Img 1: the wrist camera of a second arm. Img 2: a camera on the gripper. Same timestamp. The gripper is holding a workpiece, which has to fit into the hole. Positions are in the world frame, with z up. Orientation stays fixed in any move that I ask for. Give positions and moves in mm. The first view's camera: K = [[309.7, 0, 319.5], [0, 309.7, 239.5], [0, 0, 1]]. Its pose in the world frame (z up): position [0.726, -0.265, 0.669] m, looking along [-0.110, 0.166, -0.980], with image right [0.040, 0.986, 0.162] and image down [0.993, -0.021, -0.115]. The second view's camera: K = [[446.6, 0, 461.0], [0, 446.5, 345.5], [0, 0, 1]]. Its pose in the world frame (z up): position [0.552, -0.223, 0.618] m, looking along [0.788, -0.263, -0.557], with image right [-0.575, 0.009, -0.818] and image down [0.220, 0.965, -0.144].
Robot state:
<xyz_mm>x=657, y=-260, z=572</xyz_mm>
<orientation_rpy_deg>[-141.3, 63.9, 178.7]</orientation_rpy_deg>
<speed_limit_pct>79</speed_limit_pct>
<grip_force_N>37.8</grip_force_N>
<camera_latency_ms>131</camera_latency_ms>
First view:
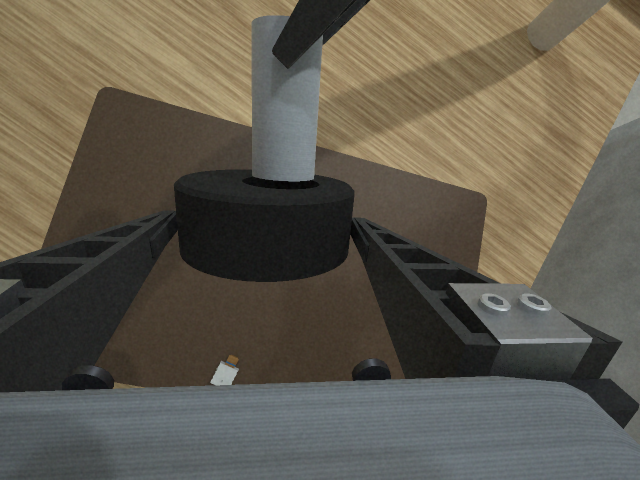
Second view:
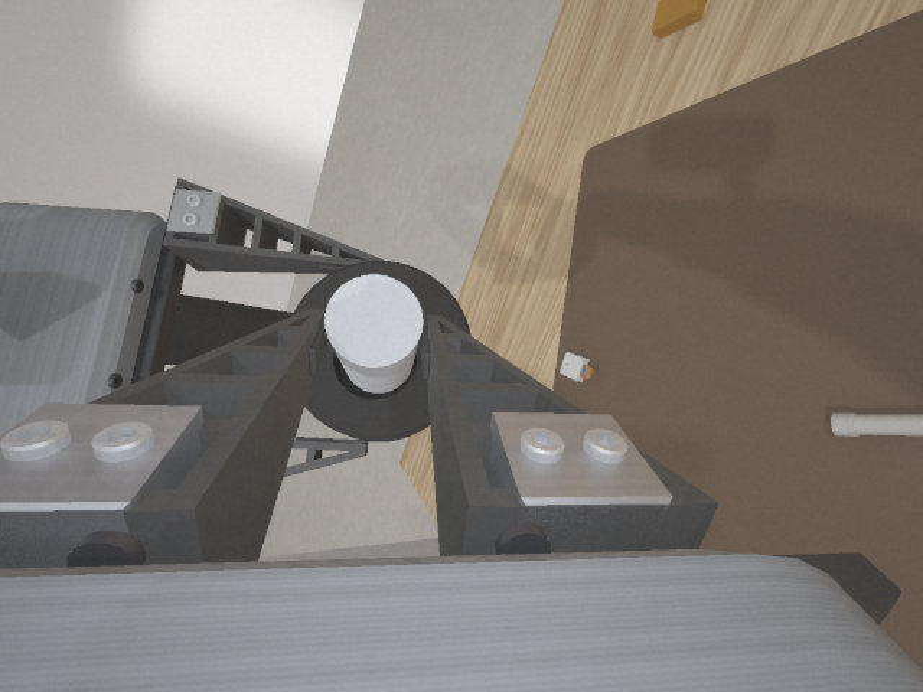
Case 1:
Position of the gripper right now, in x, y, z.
x=657, y=-260, z=572
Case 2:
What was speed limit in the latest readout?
79%
